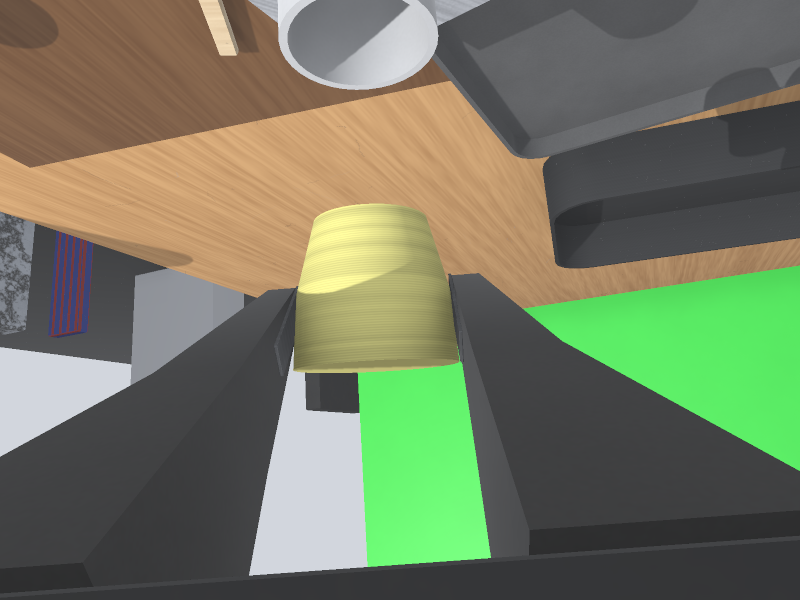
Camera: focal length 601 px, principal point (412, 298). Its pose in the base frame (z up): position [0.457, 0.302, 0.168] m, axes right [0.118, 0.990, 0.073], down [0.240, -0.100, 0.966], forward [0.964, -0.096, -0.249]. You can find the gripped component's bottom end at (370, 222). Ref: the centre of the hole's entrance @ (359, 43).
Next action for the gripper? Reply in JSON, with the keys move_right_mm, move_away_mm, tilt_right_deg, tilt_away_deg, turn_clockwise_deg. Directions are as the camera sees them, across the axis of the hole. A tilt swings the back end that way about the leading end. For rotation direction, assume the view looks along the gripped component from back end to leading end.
{"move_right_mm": -0.1, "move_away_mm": -1.8, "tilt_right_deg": 1, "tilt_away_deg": -4, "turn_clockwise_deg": 0}
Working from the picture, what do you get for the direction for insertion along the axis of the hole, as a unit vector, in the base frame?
[0.00, 0.00, -1.00]
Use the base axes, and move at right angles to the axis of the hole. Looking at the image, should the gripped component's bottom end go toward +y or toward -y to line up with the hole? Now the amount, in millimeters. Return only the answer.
0.2 mm +y
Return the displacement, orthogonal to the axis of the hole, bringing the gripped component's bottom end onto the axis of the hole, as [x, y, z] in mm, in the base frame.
[-1.8, 0.2, 0.0]
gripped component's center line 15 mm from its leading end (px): (373, 295)
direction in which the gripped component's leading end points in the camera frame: [-0.06, -0.98, 0.18]
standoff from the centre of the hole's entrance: 40.9 mm
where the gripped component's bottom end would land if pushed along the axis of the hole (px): (360, 48)
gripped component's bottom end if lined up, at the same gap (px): (369, 219)
